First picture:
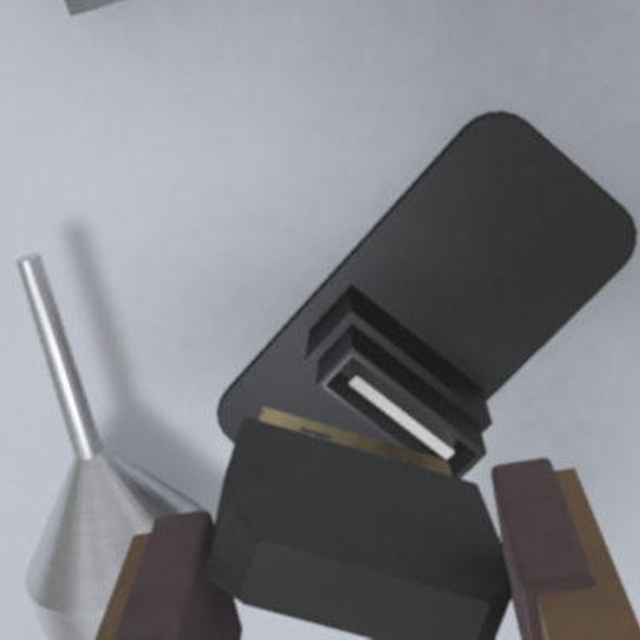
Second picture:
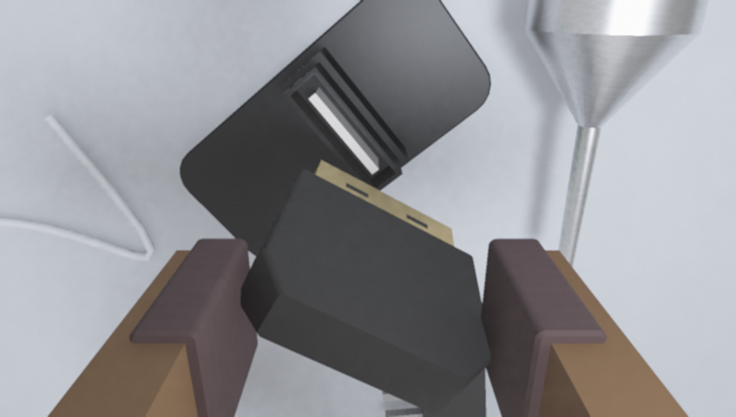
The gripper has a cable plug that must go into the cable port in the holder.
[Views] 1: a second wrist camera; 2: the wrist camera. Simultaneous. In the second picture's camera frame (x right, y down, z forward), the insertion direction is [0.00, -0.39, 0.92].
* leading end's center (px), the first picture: [349, 453]
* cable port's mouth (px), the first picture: [402, 420]
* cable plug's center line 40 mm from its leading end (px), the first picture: [362, 579]
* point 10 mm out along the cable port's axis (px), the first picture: [404, 445]
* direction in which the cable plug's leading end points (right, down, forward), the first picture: [-0.03, -0.20, 0.98]
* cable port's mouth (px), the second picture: [344, 135]
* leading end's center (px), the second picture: [379, 207]
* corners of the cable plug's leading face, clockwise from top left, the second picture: [321, 159], [451, 227], [433, 252], [306, 187]
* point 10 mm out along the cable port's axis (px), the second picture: [342, 145]
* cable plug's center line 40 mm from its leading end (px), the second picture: [366, 330]
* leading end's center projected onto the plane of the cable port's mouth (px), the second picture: [377, 171]
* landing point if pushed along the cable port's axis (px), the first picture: [350, 383]
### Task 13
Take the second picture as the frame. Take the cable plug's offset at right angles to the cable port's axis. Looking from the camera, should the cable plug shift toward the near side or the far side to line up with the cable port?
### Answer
Near side
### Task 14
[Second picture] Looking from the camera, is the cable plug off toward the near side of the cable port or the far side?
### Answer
Far side
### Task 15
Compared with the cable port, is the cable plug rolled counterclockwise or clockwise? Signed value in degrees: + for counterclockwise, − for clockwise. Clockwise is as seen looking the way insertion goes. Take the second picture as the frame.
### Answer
22
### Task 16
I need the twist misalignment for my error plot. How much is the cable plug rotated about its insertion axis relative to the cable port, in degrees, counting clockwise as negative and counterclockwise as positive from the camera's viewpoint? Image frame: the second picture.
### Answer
22°
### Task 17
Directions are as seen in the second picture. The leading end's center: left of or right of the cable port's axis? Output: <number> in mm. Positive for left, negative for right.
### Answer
-10
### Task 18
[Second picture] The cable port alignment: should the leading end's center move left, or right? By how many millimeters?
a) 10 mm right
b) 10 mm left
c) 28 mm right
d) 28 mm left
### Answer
b
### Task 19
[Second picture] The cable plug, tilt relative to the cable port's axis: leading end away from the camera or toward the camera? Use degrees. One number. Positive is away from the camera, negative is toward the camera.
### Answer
-7
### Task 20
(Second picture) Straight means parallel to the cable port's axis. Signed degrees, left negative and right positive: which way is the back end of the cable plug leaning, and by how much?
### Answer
-4°
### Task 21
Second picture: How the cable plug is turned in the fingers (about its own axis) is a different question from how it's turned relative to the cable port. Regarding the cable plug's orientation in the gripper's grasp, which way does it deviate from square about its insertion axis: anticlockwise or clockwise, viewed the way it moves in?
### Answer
Clockwise
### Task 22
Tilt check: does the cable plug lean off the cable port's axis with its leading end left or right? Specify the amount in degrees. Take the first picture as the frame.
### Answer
left, 3°
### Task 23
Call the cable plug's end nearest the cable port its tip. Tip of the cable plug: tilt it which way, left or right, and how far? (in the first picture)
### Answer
3° to the right
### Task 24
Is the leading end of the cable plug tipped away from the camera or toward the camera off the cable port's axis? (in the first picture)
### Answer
away
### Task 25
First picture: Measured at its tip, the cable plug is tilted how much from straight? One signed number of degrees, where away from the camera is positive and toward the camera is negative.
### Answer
+7°
